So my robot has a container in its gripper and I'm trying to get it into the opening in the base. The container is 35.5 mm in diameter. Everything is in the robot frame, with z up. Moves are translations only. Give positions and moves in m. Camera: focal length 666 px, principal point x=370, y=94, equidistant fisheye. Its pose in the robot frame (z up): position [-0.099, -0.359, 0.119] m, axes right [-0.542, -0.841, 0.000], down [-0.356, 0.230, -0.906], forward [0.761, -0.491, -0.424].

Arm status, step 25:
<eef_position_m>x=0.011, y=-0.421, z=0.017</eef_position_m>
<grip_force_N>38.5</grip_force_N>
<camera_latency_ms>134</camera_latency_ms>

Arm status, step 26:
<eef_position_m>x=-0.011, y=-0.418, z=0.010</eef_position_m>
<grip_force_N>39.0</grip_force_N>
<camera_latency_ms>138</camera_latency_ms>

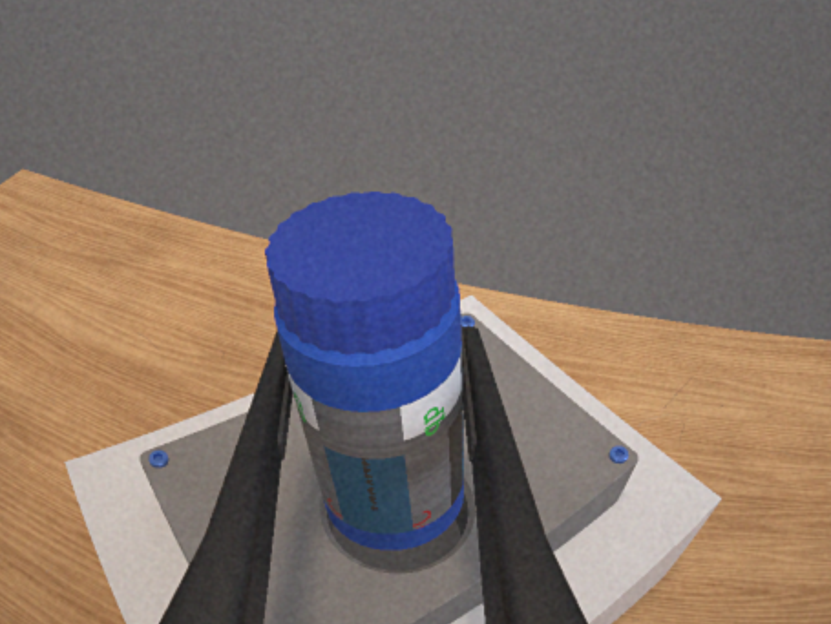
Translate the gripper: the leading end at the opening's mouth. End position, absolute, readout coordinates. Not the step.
x=-0.010, y=-0.420, z=0.000

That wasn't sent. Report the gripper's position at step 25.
x=0.011, y=-0.421, z=0.017
